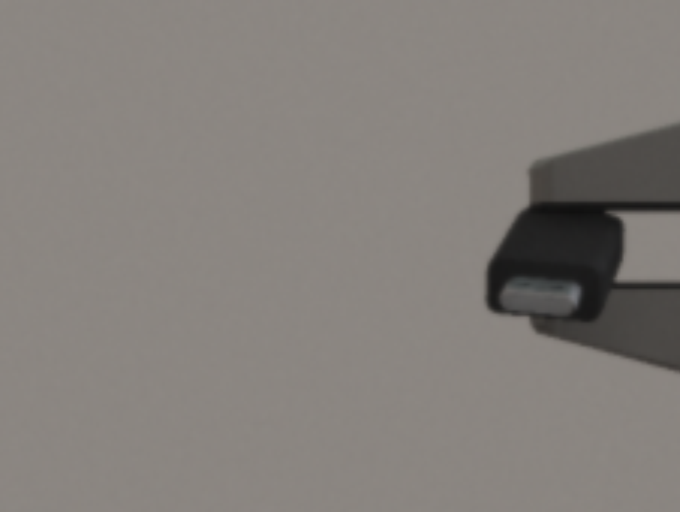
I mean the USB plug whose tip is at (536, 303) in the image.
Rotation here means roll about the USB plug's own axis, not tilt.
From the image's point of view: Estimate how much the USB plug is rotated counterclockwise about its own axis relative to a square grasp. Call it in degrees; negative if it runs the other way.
-5
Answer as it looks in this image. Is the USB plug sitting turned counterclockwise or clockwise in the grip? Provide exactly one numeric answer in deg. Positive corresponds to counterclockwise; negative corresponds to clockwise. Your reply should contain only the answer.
-5
